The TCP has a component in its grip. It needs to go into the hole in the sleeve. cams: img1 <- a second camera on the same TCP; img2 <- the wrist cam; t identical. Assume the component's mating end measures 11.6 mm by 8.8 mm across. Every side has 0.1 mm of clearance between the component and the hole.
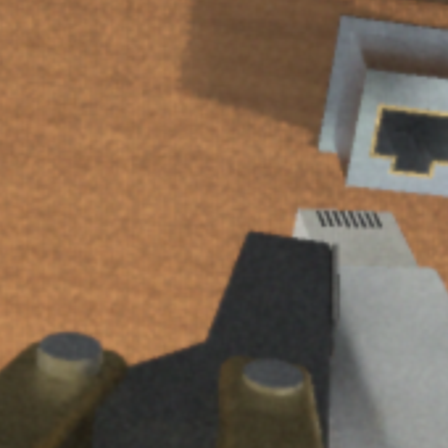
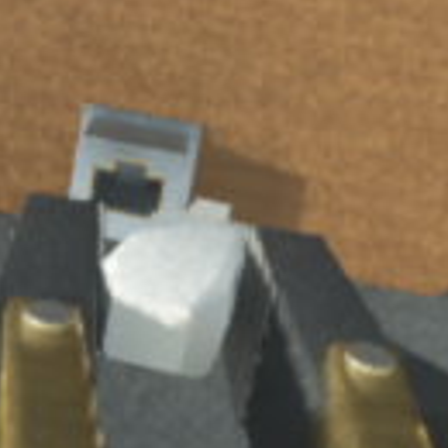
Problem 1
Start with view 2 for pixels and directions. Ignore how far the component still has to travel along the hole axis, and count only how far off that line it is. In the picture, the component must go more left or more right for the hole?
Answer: More left
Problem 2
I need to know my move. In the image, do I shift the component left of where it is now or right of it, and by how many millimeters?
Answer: Left of it, 13.8 mm
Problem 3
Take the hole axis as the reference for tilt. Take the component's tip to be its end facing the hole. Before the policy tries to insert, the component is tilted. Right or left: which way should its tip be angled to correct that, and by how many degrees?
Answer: Left, 8 degrees
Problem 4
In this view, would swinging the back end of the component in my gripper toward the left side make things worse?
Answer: Yes
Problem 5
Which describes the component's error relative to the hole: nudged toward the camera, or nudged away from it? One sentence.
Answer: It's nudged toward the camera.
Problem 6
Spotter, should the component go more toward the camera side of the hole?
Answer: No
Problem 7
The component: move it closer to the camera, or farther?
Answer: Farther
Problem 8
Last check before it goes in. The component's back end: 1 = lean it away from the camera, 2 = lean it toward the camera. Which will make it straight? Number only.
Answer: 1
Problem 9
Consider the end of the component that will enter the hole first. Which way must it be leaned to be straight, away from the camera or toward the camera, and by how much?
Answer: Toward the camera, 5°
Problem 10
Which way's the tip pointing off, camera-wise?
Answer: Away from the camera.
